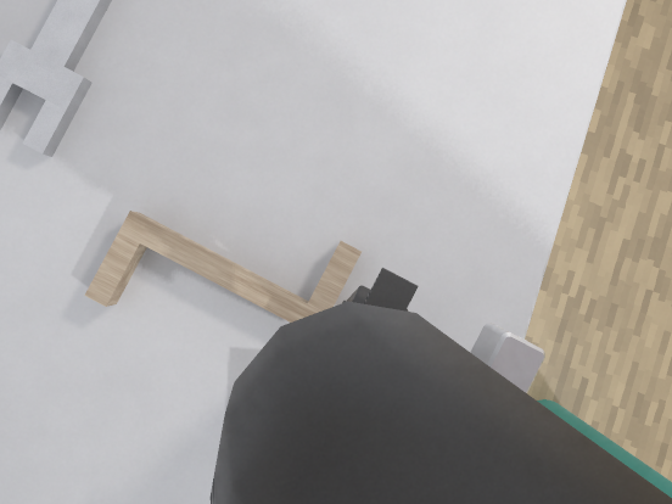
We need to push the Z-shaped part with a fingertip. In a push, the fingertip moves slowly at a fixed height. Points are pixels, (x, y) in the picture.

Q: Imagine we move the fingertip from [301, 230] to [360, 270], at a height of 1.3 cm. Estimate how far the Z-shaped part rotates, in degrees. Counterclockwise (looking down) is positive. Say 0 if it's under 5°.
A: -9
